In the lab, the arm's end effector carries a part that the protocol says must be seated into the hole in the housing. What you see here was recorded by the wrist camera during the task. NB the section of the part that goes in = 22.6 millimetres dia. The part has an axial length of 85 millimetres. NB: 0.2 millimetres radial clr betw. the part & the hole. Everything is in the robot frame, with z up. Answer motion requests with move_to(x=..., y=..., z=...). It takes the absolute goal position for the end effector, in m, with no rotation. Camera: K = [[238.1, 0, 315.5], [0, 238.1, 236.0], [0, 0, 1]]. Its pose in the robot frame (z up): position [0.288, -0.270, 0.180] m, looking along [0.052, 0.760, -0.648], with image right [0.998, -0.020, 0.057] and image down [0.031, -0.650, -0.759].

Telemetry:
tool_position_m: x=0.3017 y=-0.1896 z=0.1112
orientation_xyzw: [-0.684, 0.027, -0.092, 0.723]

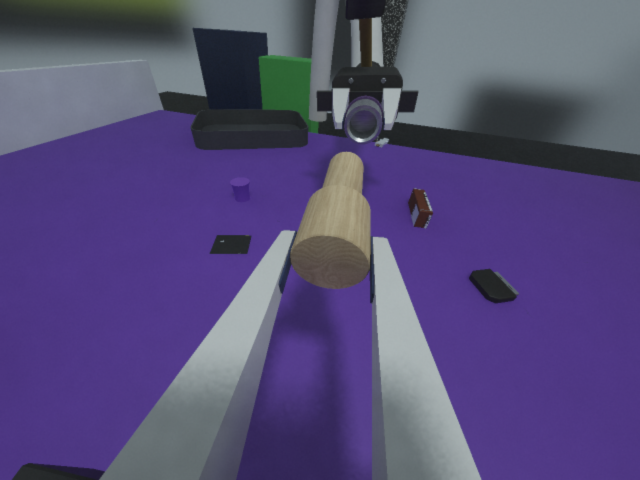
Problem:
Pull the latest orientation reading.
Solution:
[-0.684, 0.027, -0.092, 0.723]

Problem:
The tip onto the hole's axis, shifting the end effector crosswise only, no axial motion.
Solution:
move_to(x=0.3094, y=-0.1914, z=0.1184)
